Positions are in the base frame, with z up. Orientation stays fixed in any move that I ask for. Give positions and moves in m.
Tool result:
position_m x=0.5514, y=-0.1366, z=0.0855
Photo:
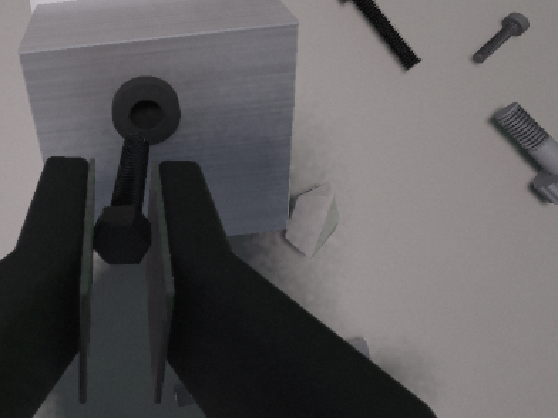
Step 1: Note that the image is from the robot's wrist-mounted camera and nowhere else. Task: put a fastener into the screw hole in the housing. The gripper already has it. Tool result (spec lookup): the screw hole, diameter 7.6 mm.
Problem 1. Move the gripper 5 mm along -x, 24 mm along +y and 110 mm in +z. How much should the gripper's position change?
x=-0.0050, y=0.0240, z=0.1100
